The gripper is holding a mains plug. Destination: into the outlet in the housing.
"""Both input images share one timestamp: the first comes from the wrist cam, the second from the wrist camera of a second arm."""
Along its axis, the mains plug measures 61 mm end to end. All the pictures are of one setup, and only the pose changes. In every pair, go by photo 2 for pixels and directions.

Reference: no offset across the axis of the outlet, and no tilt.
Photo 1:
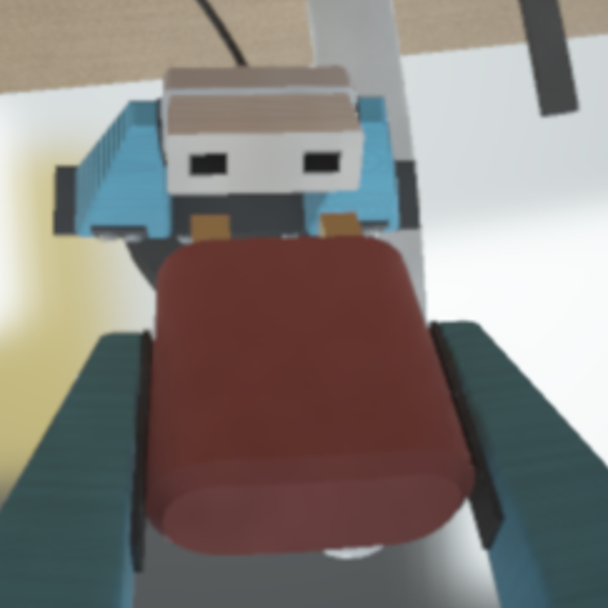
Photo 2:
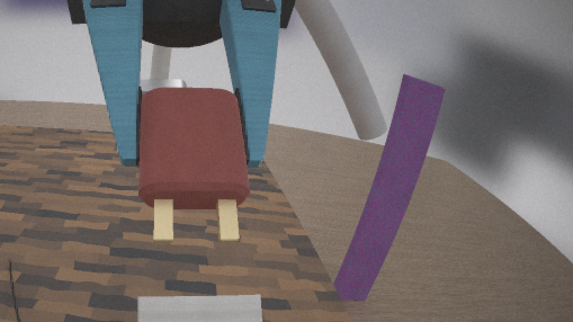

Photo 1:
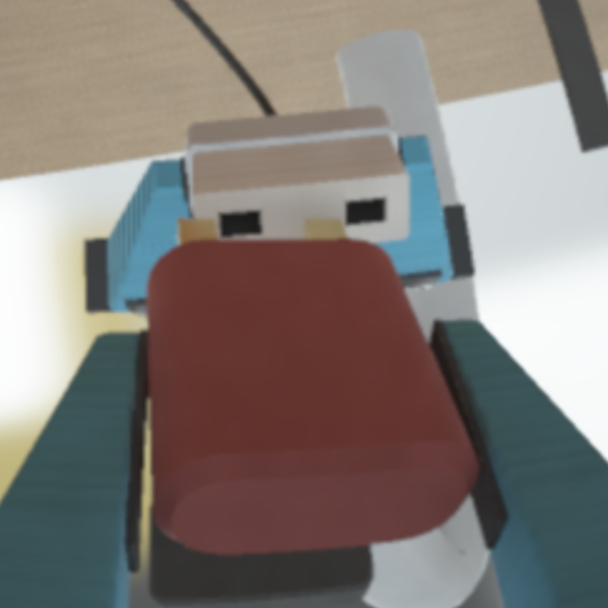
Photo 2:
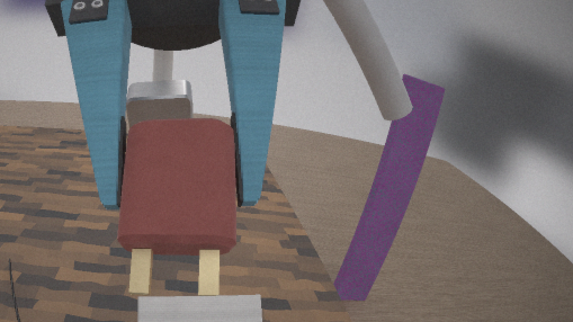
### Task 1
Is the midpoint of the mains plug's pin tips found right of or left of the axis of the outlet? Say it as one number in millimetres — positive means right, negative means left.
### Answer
-7.8
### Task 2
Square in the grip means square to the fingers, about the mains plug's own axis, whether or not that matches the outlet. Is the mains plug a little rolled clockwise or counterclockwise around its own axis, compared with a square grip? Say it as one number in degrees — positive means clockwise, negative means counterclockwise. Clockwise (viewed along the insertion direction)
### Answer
4
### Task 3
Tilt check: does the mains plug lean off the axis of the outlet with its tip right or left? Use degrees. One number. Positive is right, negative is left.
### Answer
-4
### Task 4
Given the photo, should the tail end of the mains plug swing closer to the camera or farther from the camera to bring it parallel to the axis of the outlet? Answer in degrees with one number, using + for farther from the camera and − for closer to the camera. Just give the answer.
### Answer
3
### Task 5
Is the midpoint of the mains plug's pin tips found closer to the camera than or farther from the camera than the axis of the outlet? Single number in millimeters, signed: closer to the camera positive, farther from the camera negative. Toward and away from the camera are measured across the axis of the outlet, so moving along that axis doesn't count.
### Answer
0.9
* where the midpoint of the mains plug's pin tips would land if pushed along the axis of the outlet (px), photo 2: (173, 300)

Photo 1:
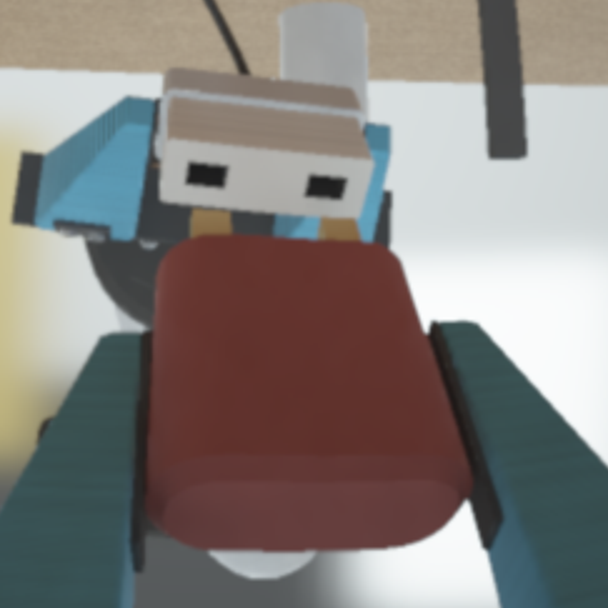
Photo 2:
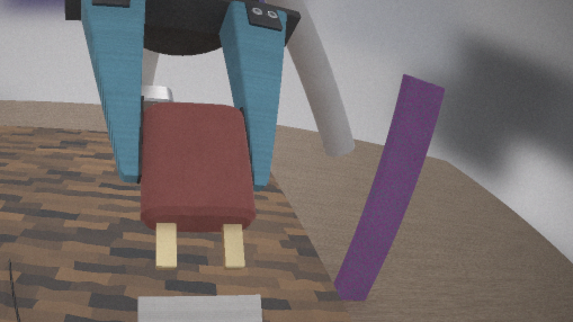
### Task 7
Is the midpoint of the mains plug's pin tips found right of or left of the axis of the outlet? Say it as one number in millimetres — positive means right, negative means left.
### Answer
1.0
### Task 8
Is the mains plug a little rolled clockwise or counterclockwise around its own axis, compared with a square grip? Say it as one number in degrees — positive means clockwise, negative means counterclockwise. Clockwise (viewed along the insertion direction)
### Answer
6
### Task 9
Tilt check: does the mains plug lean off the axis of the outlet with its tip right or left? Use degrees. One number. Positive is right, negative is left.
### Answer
0
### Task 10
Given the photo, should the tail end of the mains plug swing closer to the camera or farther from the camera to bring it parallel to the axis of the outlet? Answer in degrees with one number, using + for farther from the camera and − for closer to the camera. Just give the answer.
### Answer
0
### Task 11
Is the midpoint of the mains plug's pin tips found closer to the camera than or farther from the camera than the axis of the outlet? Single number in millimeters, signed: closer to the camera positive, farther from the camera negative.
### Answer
2.0
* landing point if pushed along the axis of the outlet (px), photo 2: (201, 298)

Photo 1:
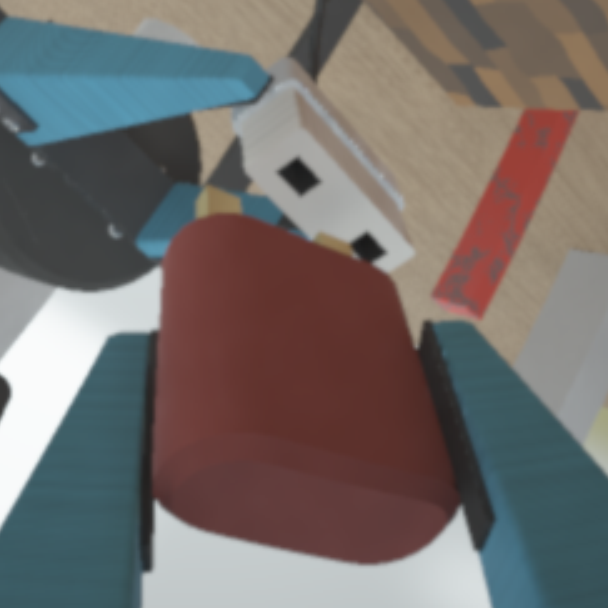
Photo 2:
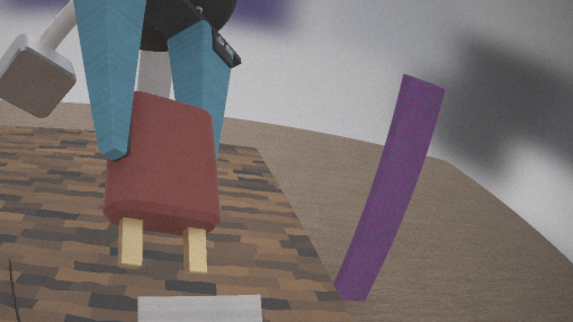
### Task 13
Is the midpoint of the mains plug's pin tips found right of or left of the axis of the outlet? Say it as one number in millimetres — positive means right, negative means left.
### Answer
-10.6
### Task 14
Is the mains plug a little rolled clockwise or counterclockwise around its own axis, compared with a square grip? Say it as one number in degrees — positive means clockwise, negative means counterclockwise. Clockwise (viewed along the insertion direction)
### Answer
27
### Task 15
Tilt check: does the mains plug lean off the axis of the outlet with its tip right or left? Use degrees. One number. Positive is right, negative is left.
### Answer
0
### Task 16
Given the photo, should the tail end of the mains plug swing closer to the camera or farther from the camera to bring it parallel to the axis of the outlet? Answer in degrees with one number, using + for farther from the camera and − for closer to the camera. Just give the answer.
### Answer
0
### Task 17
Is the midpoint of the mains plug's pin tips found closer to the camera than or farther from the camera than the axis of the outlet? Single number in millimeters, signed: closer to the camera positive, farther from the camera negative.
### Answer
7.1
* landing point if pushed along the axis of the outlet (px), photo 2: (163, 296)
